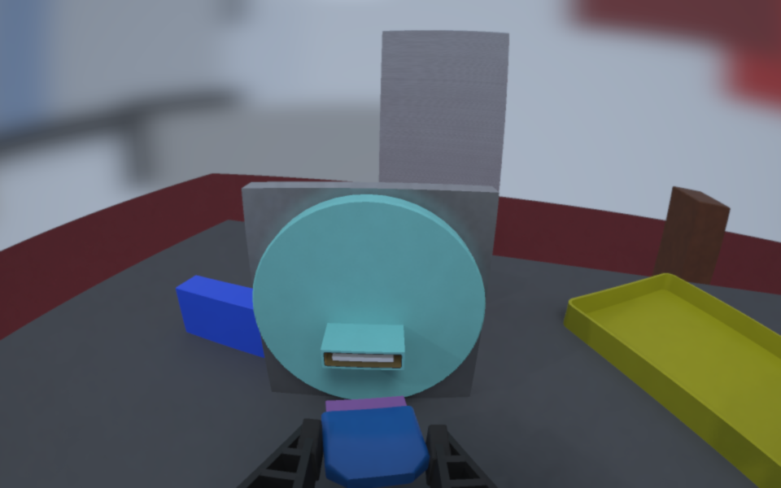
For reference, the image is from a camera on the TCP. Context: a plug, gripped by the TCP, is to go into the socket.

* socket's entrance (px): (362, 360)
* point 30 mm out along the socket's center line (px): (358, 409)
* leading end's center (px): (364, 404)
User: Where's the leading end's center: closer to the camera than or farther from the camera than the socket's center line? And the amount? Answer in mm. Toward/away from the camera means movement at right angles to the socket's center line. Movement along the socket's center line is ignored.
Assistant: 12.8 mm farther
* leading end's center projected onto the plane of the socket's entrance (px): (366, 382)
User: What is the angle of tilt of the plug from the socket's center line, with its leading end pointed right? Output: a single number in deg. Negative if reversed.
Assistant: -10
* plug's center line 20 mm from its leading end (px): (371, 438)
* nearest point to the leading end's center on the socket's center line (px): (360, 381)
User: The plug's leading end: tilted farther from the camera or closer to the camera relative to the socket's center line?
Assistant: farther
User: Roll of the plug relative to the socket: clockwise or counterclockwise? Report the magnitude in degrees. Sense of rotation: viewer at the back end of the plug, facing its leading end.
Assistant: 2 deg clockwise
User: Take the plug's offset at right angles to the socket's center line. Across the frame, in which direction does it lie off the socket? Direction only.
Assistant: right
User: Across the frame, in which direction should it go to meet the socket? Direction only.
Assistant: left
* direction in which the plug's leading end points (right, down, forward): [-0.20, -0.33, 0.92]
